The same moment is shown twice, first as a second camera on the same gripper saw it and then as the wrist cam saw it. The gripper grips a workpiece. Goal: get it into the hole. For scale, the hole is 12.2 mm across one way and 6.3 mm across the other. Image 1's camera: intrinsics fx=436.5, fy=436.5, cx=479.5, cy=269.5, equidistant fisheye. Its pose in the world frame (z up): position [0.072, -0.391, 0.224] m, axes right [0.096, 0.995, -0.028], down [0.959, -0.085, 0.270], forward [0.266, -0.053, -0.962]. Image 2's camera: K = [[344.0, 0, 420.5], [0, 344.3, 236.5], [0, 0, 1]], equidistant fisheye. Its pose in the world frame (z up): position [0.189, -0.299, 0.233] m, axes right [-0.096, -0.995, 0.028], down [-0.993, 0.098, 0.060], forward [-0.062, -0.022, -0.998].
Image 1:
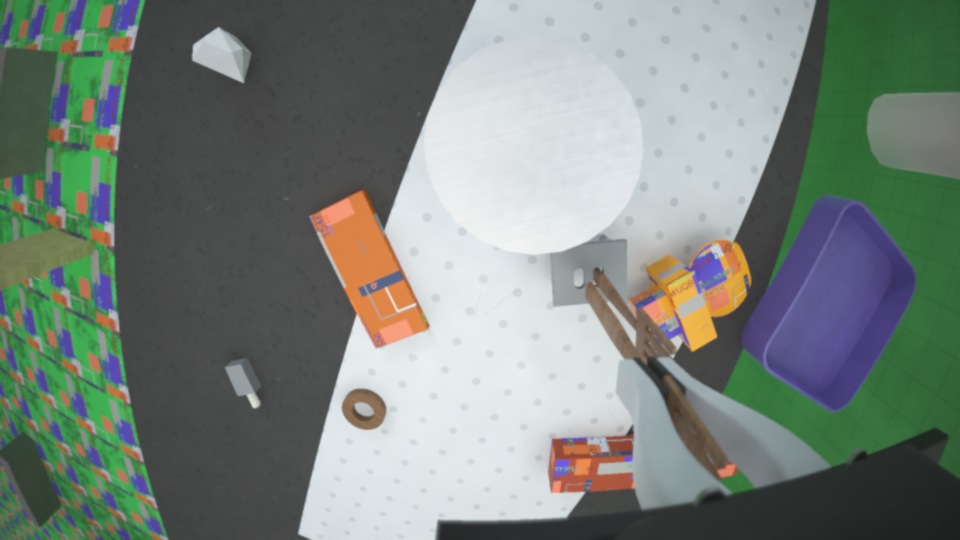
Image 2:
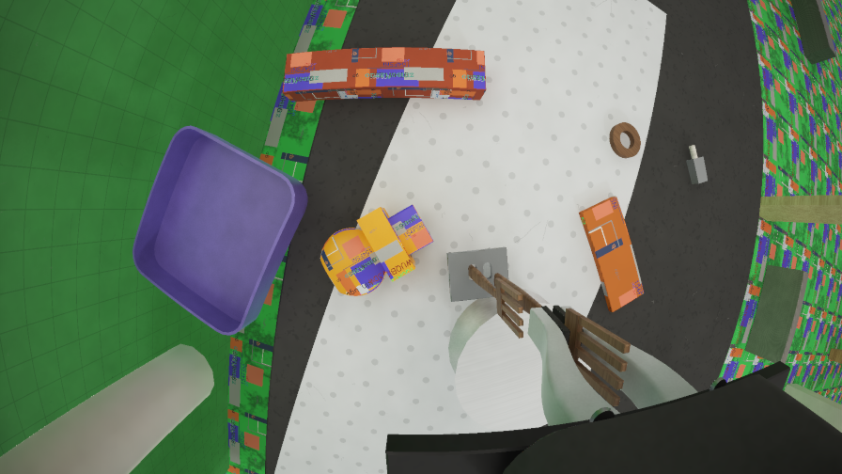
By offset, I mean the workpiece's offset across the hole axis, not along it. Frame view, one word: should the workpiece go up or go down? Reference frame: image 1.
down
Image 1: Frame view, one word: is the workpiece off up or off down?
up
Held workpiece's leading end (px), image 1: [587, 288]
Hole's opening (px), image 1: [579, 278]
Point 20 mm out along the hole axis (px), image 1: [586, 290]
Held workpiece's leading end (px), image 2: [495, 279]
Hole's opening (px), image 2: [487, 270]
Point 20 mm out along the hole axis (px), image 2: [494, 275]
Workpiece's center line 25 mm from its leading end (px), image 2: [505, 286]
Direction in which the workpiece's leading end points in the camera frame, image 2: [-0.03, -0.06, 1.00]
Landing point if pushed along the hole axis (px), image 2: [488, 273]
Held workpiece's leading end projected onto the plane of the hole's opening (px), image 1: [579, 275]
